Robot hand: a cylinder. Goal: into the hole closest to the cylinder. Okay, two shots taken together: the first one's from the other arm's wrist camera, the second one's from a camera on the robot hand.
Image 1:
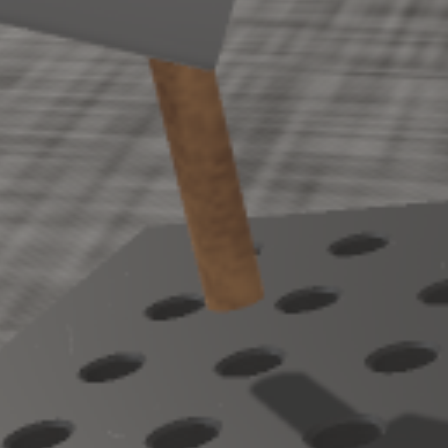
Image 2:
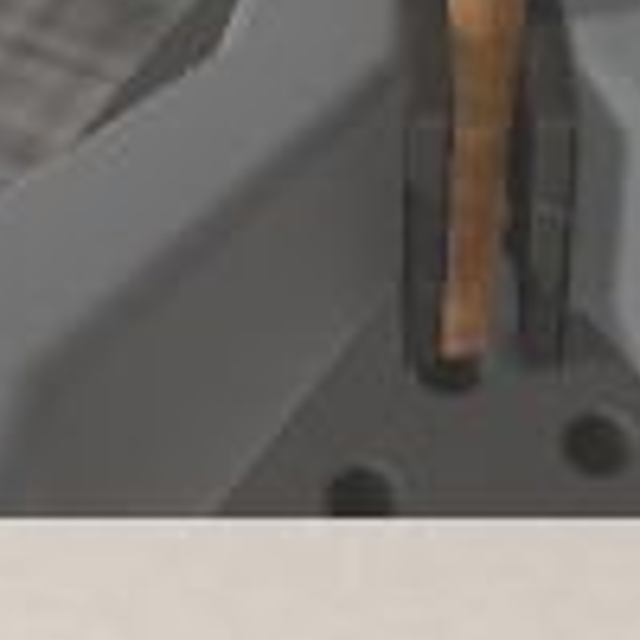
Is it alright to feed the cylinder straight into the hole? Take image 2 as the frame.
Yes. It's lined up and straight, so slide it straight in.
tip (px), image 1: (235, 299)
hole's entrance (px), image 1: (250, 362)
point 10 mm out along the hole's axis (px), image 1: (222, 242)
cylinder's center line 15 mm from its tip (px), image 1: (192, 112)
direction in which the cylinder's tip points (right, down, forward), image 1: [0.25, 0.89, 0.39]
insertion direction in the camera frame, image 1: [0.25, 0.89, 0.39]
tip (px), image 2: (454, 328)
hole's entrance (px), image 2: (452, 362)
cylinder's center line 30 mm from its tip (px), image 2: (477, 93)
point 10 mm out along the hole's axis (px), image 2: (459, 295)
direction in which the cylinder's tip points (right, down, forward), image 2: [-0.11, 0.60, 0.79]
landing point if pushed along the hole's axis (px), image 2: (451, 362)
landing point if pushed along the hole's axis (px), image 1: (249, 361)

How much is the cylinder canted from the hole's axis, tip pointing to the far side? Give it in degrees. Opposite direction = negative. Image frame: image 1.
0.0
